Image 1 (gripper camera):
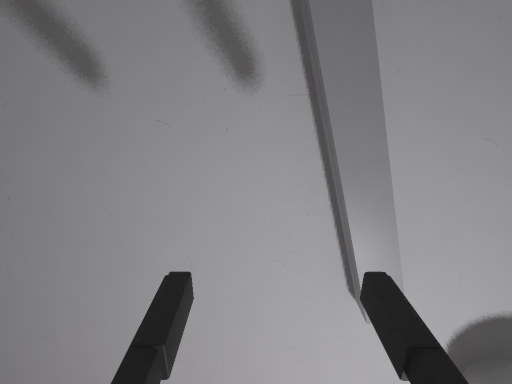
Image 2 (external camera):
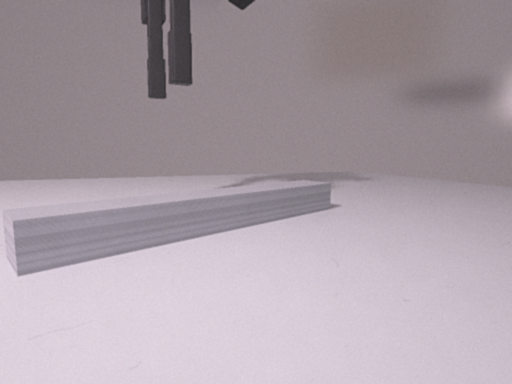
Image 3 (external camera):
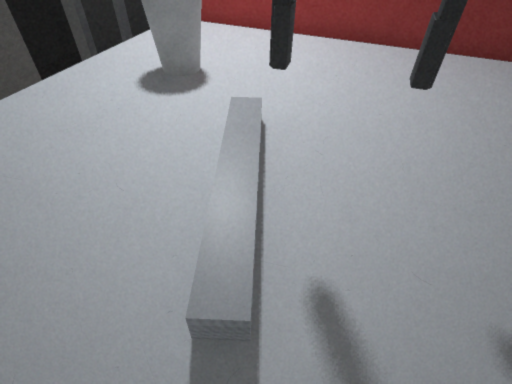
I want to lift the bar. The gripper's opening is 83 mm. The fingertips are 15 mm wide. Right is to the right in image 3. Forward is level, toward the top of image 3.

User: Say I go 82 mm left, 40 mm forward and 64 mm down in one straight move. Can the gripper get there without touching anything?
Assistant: Yes.
